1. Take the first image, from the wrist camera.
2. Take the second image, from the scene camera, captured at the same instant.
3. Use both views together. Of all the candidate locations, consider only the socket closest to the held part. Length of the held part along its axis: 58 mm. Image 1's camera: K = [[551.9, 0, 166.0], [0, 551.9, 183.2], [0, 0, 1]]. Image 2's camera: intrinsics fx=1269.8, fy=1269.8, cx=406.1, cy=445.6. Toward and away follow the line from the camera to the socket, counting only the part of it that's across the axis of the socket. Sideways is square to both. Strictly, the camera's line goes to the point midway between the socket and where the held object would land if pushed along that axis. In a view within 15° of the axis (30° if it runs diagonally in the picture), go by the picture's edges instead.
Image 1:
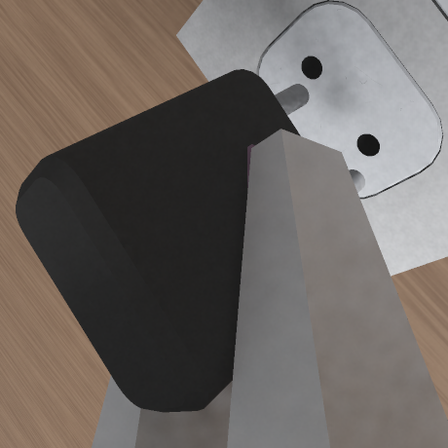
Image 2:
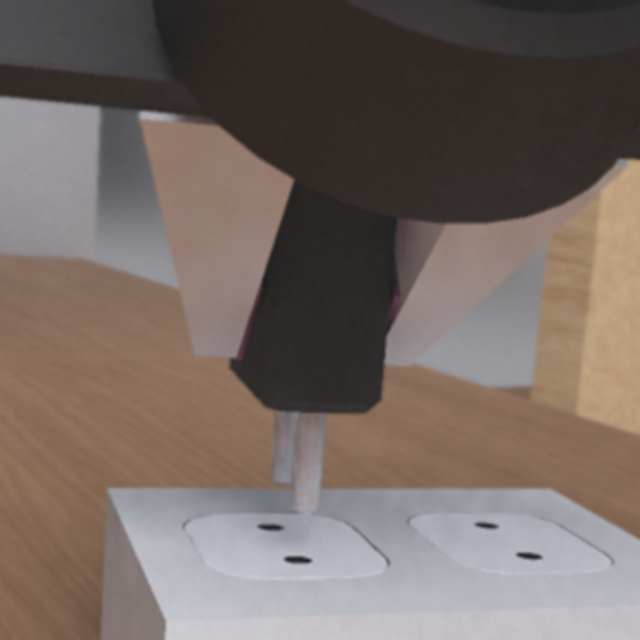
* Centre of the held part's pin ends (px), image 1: (327, 136)
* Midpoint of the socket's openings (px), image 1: (339, 106)
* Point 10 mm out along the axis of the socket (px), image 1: (313, 123)
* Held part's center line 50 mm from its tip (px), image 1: (136, 268)
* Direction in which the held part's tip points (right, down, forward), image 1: [0.69, -0.41, 0.60]
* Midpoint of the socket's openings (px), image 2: (283, 543)
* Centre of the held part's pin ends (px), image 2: (293, 496)
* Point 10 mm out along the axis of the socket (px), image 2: (287, 484)
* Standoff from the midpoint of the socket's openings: 8.9 mm
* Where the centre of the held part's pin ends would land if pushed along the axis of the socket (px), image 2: (289, 549)
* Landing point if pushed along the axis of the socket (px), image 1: (351, 120)

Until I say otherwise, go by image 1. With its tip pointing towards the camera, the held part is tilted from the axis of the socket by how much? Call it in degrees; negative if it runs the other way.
0

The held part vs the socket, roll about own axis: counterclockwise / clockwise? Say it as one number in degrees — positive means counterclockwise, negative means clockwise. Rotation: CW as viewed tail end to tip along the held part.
-3

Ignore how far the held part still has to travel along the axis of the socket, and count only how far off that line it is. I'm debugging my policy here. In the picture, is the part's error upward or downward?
Downward
